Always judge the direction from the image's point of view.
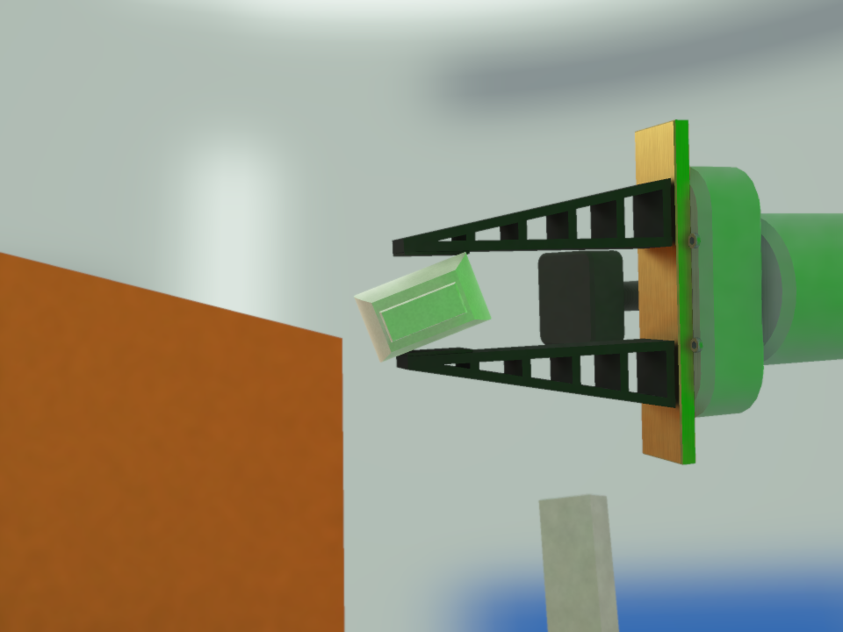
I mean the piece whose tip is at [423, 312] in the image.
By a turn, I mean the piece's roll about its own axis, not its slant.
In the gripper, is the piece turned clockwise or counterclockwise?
counterclockwise
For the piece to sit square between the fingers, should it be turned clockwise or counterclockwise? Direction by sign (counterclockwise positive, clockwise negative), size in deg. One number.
-20
